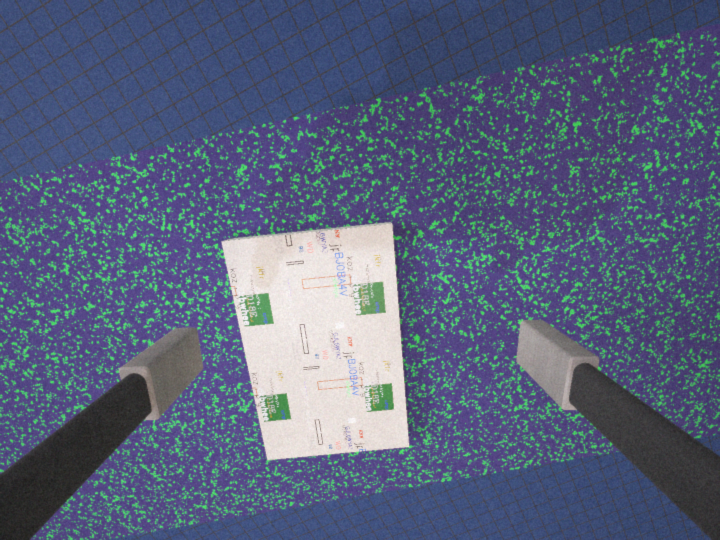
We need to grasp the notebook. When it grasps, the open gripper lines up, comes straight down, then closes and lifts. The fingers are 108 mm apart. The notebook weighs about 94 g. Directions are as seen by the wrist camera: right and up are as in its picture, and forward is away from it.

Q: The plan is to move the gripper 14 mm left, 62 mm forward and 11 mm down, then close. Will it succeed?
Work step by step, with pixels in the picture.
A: Open fingertips: (235, 339) and (432, 334)
Their height above the table: 5 mm
Way in: clear.
The fingers overlap it by 6 mm from their tips.
Width at the pads: 83 mm
Once gripped, the pads press on it head-on.
Weight: about 94 g
Center of mass: (324, 348), 6 mm horizontally from the middle of where it's gripped
The pads can hold that.
Answer: Yes
